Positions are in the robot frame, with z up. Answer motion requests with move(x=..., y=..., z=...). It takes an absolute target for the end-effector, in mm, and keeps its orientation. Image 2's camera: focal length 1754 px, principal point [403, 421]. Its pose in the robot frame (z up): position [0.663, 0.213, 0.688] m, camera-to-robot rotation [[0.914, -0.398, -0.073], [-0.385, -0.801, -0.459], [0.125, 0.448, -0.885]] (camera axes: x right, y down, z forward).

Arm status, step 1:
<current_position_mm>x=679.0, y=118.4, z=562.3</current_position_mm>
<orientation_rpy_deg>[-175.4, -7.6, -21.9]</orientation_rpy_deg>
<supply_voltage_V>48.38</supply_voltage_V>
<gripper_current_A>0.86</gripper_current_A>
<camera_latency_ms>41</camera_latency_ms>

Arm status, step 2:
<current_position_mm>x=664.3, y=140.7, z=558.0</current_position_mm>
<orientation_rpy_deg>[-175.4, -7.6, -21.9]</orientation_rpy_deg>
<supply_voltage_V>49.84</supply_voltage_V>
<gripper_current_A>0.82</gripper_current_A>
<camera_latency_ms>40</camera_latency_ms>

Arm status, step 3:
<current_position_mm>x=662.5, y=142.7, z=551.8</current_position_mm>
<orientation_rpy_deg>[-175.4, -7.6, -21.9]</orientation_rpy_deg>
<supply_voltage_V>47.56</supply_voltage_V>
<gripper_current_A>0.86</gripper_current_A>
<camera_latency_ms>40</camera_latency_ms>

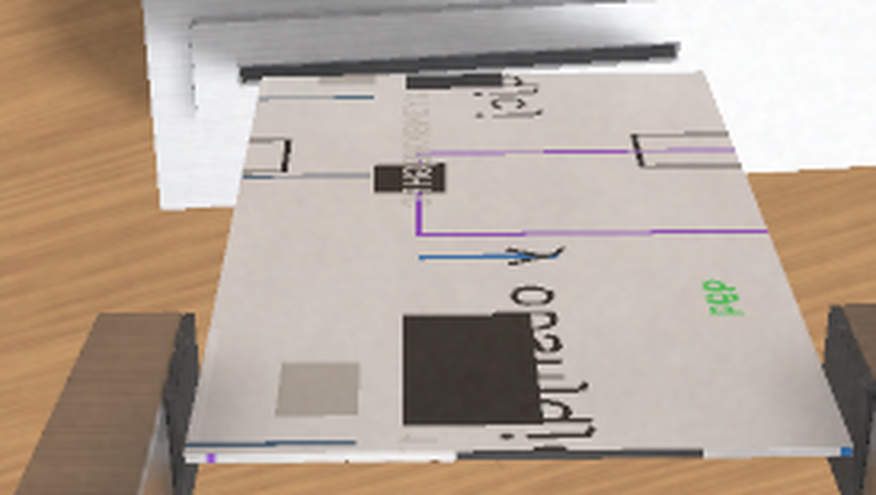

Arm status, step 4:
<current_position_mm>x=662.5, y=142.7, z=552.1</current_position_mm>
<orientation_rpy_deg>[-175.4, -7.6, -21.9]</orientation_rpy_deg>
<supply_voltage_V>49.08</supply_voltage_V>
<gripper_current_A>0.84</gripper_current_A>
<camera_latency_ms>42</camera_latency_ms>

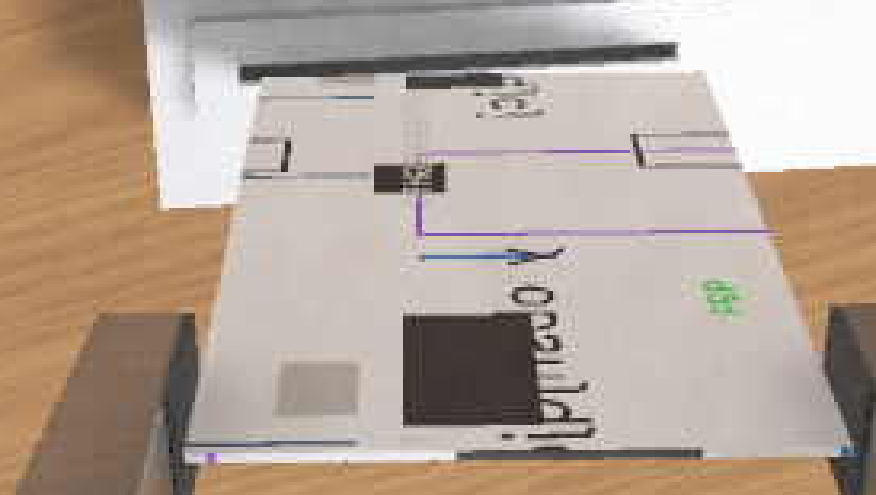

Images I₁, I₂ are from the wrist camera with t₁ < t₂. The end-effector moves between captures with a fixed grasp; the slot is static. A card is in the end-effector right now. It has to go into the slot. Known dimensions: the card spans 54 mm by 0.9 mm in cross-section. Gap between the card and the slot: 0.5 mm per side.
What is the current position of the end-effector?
x=662.5, y=142.7, z=552.1
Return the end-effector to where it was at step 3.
move(x=662.5, y=142.7, z=551.8)
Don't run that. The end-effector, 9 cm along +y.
move(x=662.5, y=232.7, z=552.1)
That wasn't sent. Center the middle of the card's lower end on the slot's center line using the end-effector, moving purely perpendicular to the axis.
move(x=660.9, y=143.8, z=552.1)
